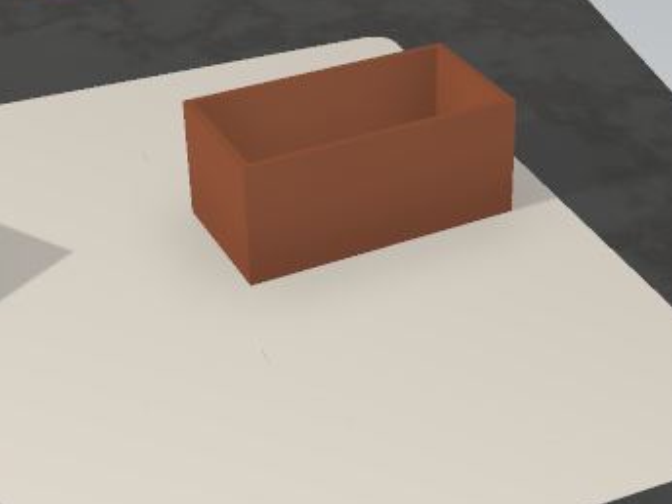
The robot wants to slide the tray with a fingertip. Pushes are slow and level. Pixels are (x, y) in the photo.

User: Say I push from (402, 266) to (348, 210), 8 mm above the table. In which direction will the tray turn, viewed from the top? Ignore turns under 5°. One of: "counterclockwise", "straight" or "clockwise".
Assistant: clockwise
